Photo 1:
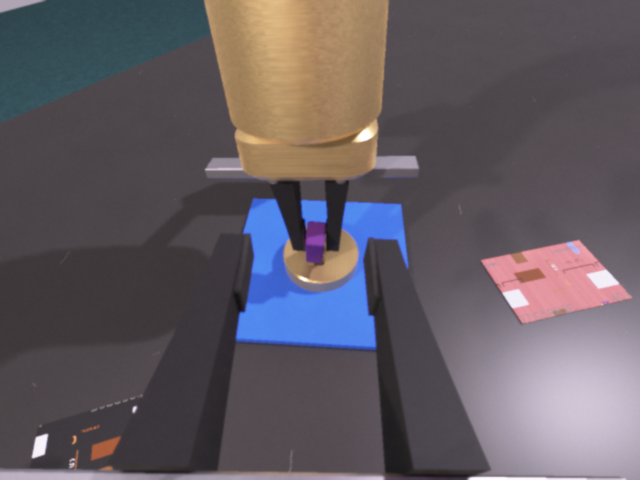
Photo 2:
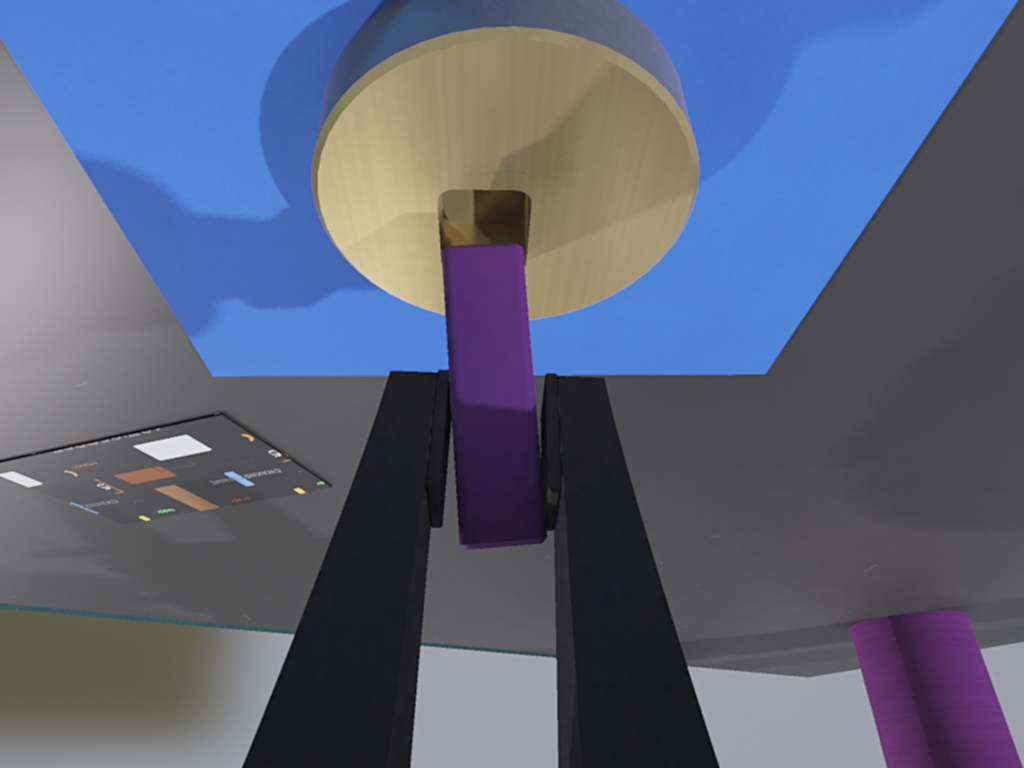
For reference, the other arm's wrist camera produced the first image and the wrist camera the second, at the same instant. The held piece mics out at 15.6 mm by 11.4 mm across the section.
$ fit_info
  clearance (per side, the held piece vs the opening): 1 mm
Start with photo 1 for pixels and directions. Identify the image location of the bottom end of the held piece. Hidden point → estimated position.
(314, 252)
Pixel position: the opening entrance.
(315, 255)
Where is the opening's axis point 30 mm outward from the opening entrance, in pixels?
(314, 227)
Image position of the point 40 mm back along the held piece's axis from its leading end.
(315, 233)
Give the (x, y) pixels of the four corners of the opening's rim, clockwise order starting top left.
(307, 245), (325, 246), (324, 265), (305, 264)
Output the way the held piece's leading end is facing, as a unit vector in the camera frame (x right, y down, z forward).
[-0.03, 0.32, 0.95]
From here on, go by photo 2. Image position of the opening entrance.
(484, 234)
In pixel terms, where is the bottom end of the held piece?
(481, 262)
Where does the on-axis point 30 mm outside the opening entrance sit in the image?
(486, 409)
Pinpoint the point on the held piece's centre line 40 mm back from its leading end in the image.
(501, 538)
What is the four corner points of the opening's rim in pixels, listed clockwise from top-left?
(436, 189), (532, 190), (525, 273), (441, 273)
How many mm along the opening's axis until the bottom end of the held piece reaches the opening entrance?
4.6 mm
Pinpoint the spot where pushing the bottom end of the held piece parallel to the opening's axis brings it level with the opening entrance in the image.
(481, 238)
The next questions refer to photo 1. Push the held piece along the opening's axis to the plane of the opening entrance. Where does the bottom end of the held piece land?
(315, 256)
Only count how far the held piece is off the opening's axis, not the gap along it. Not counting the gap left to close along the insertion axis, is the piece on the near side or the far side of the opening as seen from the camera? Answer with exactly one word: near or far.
near
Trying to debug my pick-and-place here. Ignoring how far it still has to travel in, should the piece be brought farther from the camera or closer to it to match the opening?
Farther
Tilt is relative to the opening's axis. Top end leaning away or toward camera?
toward
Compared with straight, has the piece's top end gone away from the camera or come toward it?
Toward
